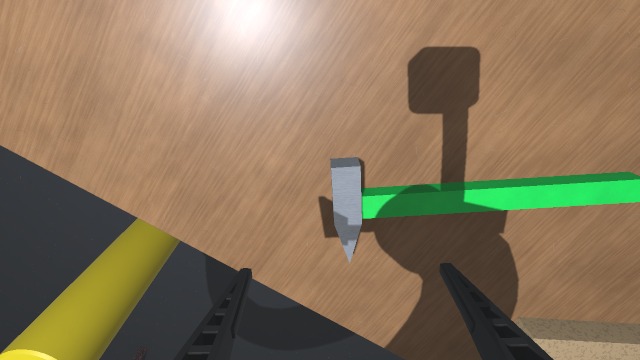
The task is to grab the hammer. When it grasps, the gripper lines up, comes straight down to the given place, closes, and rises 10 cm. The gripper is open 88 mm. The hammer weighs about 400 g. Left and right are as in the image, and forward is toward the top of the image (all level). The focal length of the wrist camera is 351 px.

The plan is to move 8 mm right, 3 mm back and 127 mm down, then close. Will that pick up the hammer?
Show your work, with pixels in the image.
Open fingertips: (290, 178) and (398, 175)
Their height above the table: 31 mm
Way in: clear.
Between the pads: nothing. They close 7 mm short of it.
Answer: No

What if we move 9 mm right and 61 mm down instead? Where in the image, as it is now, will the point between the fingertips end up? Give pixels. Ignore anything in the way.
(352, 211)

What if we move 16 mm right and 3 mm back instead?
(379, 274)
